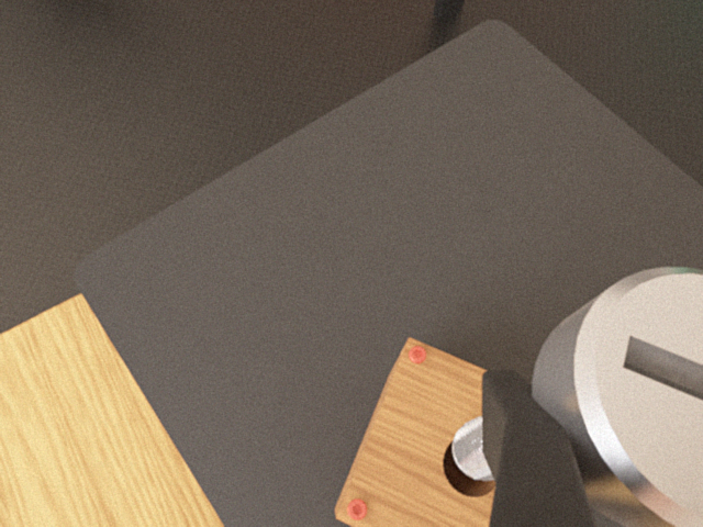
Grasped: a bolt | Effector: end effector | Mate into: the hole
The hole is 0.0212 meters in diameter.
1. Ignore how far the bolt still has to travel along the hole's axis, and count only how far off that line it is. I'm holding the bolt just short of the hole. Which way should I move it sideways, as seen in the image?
Left.

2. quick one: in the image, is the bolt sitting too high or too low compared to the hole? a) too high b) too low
a

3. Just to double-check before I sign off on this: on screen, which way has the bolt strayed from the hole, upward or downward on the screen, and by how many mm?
Upward, 4.9 mm

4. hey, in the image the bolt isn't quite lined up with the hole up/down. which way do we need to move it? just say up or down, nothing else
down
